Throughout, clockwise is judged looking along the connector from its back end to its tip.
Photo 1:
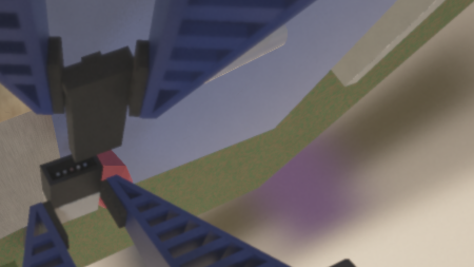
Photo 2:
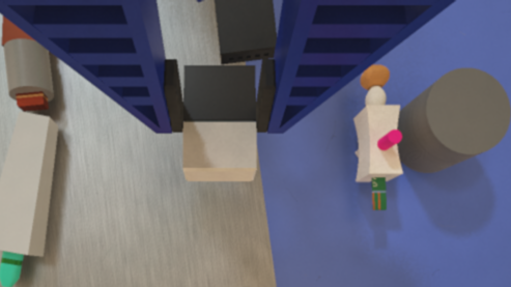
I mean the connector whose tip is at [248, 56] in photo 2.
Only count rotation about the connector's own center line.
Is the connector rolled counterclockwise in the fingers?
Yes
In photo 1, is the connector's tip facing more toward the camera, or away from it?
Away
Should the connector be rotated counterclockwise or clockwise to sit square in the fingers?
Clockwise
